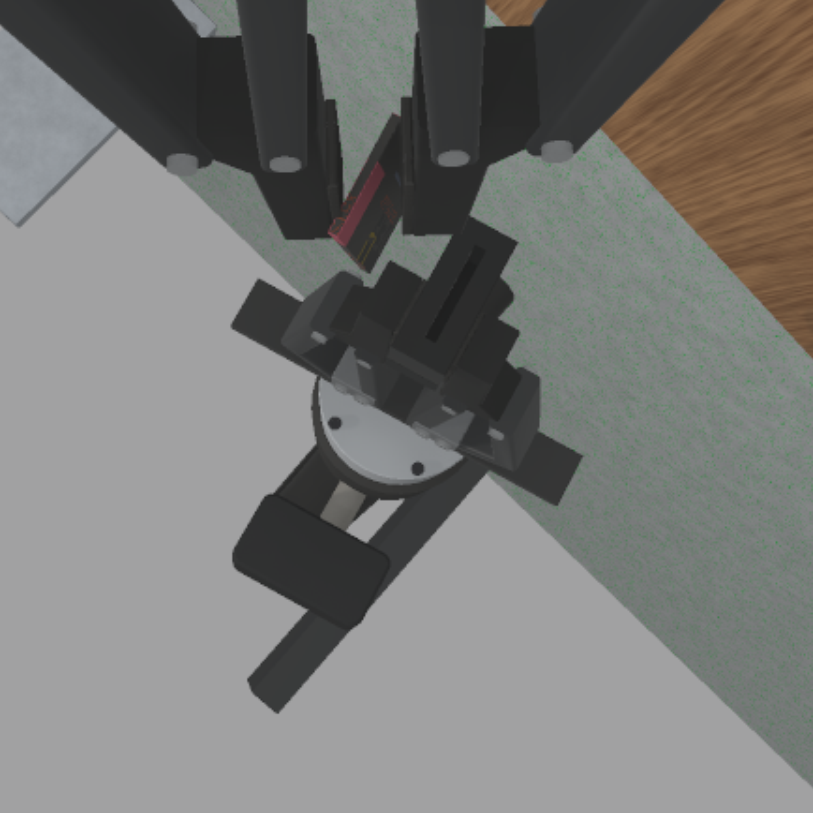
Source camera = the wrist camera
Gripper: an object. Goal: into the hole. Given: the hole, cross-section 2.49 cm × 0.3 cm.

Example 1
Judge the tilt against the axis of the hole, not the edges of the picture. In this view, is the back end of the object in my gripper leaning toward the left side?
Yes
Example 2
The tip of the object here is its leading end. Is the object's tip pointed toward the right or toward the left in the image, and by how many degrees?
Toward the right, 11°
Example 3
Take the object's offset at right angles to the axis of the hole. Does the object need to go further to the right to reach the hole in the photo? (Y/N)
Y
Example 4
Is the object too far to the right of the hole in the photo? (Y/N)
N
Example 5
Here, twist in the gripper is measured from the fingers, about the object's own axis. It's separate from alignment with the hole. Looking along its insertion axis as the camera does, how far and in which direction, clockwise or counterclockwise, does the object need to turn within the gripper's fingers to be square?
It needs to turn 31° counterclockwise in the fingers.
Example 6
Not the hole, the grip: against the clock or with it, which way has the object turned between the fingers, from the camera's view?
with
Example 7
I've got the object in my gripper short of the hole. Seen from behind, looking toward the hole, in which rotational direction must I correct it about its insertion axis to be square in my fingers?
Counter-clockwise
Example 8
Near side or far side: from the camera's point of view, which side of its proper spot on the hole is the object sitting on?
Far side
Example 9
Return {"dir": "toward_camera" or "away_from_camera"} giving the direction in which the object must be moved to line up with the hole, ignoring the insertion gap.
{"dir": "toward_camera"}
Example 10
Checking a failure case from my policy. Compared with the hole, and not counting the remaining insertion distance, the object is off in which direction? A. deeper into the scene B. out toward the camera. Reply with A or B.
A
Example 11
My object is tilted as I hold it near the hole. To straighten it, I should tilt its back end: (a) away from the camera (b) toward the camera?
a
